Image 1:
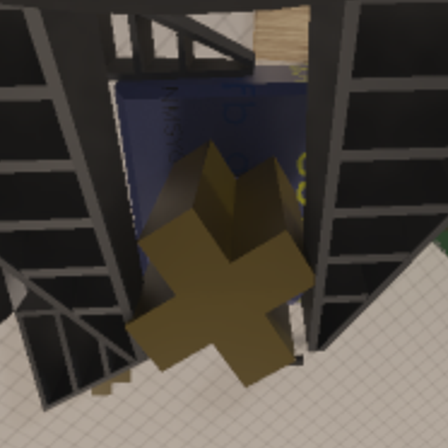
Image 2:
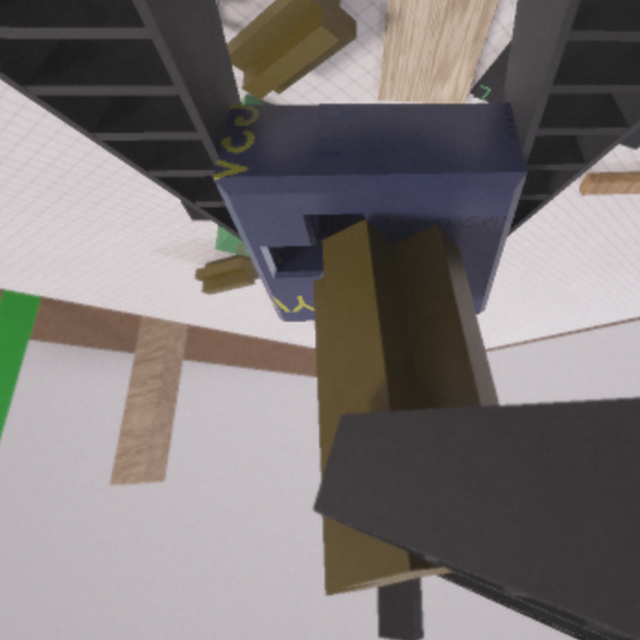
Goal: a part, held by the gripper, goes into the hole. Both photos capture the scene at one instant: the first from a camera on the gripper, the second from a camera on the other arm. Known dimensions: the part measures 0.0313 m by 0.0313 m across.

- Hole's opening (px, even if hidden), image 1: [237, 239]
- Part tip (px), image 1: [229, 208]
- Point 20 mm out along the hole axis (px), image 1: [239, 276]
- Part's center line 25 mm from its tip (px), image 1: [226, 242]
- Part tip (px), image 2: [385, 264]
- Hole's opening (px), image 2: [344, 261]
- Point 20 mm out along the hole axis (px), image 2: [341, 345]
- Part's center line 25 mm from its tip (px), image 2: [401, 373]
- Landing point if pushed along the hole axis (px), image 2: [385, 256]
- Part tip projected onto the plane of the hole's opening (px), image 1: [229, 205]
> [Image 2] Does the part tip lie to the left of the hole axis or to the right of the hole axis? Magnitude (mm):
9.0 mm right
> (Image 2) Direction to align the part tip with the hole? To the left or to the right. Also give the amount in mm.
9.0 mm left
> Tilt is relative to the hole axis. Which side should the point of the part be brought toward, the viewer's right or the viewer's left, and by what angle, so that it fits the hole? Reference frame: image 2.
The viewer's right, 6°
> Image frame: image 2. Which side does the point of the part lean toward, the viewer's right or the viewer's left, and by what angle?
The viewer's left, 6°
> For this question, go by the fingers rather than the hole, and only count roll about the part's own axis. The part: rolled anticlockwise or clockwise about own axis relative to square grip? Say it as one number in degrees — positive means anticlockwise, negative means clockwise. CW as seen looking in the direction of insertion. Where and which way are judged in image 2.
30
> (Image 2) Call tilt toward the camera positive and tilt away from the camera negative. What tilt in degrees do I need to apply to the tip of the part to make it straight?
+2°
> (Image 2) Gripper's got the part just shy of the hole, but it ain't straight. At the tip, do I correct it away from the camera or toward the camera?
Toward
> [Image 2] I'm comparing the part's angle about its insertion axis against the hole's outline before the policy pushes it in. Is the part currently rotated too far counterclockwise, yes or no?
Yes.
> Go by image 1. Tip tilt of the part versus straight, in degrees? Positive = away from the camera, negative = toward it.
+6°
